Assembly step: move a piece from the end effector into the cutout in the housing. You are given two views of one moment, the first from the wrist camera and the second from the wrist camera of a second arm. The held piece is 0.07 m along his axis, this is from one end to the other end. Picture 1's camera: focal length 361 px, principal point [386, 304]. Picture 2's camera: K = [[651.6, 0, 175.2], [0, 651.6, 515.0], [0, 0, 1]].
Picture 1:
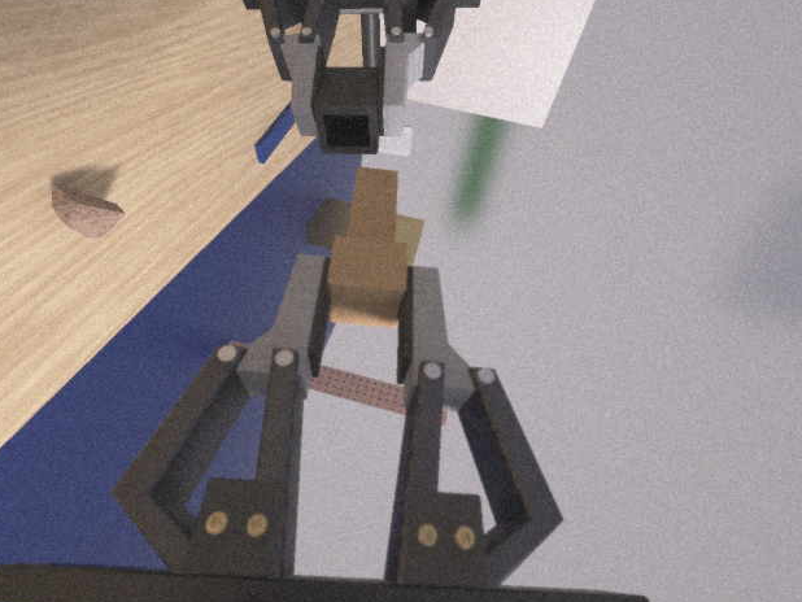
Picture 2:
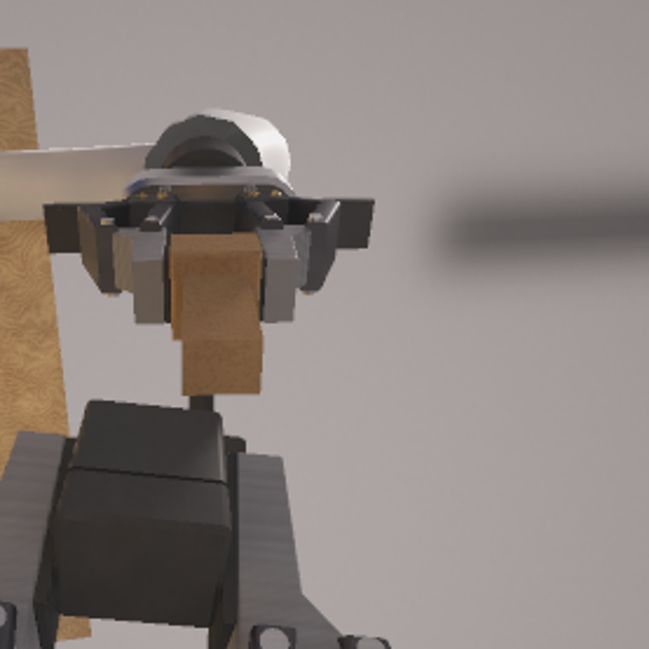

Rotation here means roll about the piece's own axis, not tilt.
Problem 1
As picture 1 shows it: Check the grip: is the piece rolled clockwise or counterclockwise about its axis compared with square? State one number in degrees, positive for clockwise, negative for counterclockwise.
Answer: 0
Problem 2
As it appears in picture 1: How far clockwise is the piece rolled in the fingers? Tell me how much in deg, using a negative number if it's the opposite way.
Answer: 0
